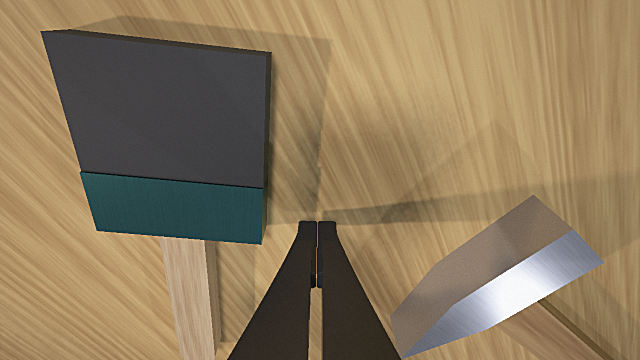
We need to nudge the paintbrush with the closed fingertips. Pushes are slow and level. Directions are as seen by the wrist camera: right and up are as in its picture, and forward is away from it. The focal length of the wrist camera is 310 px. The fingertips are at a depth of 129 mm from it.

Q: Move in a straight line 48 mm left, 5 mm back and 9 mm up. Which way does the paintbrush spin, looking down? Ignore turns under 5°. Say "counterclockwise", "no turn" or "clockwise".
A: no turn

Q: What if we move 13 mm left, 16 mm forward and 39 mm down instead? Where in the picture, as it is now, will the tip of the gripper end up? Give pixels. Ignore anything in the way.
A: [289, 305]
